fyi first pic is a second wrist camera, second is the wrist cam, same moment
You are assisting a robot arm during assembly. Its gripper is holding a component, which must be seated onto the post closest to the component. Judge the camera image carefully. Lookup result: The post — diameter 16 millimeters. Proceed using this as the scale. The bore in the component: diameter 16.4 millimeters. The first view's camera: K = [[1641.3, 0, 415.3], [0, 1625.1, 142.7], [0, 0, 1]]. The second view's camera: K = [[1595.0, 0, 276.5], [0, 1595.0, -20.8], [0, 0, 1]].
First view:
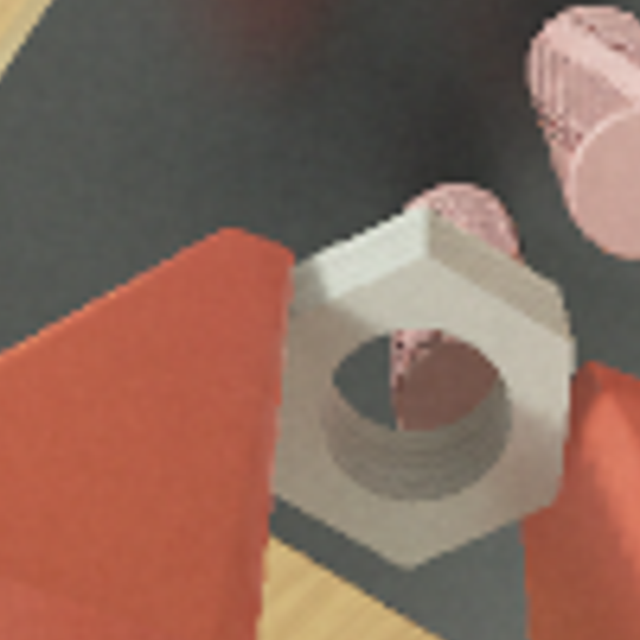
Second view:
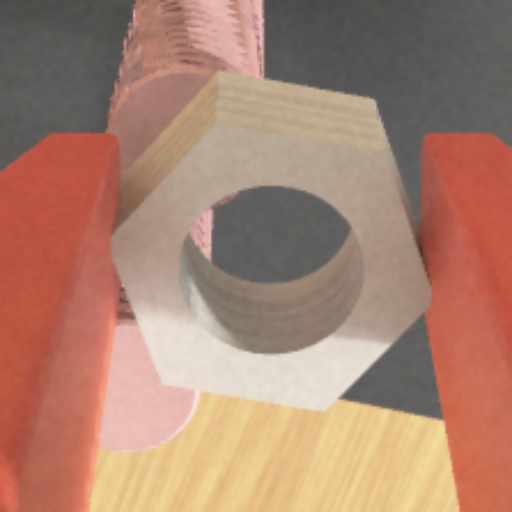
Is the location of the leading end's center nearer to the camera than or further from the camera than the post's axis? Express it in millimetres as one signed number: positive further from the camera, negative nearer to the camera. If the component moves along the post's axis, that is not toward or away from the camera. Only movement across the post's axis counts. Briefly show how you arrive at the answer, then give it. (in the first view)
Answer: The first view: leading end at (414, 352), post at (474, 406)
The second view: leading end at (270, 206), post at (184, 142)
Let g be the gap along the axis, d the offset away from the first view's camera, and s the offset to the right in the first view
s ≈ -5.3 mm
In the first view it looks -5.6 mm out along the axis: 0.43 g + 0.9 d + 0.03 s = -5.6
In the second view it looks 5.3 mm out along the axis: 0.38 g - 0.78 d + 0.5 s = 5.3
Solving: g = 4.3 mm, d = -8.1 mm
So: -8.1

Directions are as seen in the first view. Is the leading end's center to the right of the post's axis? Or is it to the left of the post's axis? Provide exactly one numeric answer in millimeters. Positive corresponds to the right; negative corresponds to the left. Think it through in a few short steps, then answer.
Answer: Leading end at (414, 352), post at (474, 406)
Gap along the axis ≈ 4.3 mm
Pushed straight on, it lands at (413, 334)
Its miss has a component of 55.0 px to the left
Scale that way ≈ 10.39 px/mm
Offset = 55.0 / 10.39 = 5.3 mm
So: -5.3

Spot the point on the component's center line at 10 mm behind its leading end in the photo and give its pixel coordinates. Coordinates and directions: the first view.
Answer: (415, 398)

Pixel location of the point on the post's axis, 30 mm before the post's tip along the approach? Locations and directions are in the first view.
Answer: (492, 570)

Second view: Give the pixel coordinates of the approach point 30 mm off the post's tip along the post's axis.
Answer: (168, 285)

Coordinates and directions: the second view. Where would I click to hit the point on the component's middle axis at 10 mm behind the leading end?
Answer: (271, 253)

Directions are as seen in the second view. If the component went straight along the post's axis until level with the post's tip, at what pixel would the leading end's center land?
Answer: (269, 188)

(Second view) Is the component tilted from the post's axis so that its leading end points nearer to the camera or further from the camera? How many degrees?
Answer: 0 deg
